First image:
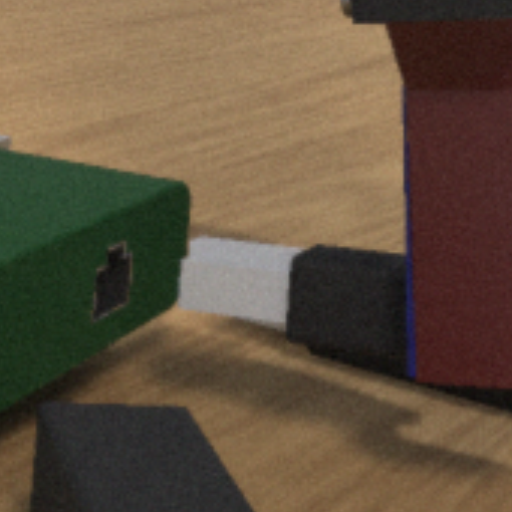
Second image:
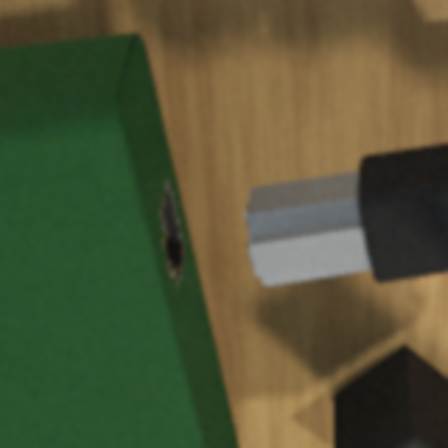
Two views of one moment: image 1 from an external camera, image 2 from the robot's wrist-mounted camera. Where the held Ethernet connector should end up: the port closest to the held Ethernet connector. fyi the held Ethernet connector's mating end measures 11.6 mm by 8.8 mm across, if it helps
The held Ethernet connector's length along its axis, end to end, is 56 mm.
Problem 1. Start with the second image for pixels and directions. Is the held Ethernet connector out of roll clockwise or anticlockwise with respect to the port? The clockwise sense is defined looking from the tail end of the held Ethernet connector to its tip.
clockwise

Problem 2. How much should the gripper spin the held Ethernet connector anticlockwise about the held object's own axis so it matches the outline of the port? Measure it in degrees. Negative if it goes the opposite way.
5

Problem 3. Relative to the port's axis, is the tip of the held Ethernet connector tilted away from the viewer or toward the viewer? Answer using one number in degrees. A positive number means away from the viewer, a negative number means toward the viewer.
5

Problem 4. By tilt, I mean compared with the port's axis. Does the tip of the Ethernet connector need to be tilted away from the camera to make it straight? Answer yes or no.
no

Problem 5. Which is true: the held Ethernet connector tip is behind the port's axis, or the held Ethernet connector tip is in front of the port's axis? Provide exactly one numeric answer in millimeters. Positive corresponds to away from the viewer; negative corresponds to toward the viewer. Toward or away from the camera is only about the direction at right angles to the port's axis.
-3

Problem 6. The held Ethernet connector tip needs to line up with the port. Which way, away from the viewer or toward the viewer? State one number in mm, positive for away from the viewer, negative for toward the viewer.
3
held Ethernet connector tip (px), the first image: [191, 278]
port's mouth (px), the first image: [112, 286]
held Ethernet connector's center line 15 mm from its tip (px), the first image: [300, 292]
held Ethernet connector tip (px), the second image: [256, 236]
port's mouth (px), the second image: [173, 231]
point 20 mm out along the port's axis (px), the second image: [320, 212]
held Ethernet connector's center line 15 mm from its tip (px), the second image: [366, 219]
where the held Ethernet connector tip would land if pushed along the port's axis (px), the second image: [169, 248]
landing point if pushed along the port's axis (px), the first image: [114, 262]
